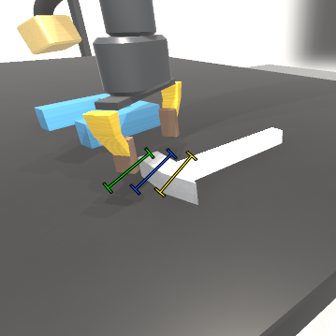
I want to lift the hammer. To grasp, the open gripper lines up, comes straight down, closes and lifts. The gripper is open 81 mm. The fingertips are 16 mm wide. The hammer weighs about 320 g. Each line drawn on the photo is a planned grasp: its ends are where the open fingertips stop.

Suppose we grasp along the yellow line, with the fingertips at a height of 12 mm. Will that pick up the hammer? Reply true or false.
true
